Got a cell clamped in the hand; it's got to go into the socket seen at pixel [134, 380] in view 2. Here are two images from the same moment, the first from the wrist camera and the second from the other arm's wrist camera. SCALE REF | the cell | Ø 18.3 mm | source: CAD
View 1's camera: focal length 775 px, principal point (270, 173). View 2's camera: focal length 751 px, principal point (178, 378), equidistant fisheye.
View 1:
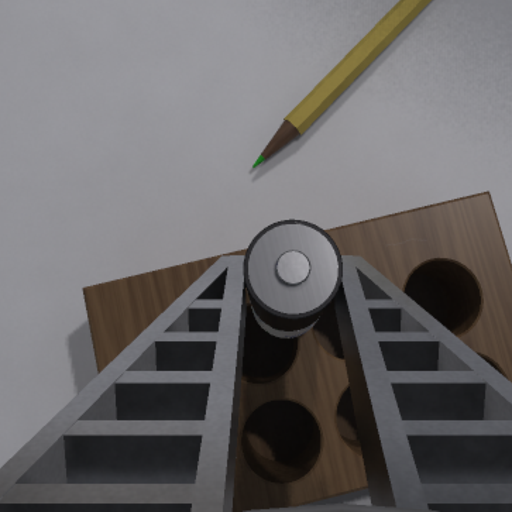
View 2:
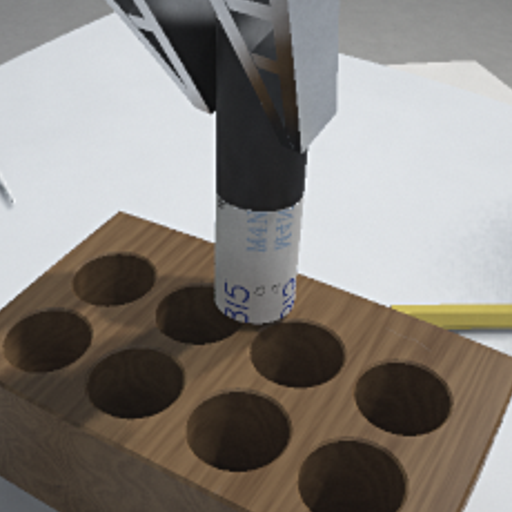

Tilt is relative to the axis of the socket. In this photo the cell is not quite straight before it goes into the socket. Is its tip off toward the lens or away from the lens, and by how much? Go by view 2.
Toward the lens, 2°
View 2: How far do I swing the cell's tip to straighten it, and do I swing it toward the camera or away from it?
2°, away from the camera
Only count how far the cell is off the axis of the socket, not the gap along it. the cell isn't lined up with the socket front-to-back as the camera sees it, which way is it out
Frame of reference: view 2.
back, away from the camera
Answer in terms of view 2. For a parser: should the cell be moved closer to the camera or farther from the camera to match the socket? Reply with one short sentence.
It should be moved closer to the camera.
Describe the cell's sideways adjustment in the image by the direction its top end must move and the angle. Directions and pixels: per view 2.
Left, 2°
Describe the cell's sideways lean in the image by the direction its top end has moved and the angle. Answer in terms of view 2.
Right, 2°
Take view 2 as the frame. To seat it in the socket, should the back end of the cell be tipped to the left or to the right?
left
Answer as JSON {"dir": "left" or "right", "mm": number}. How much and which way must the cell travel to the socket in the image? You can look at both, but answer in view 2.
{"dir": "left", "mm": 27.1}
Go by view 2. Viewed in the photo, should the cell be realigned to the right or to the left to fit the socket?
Left
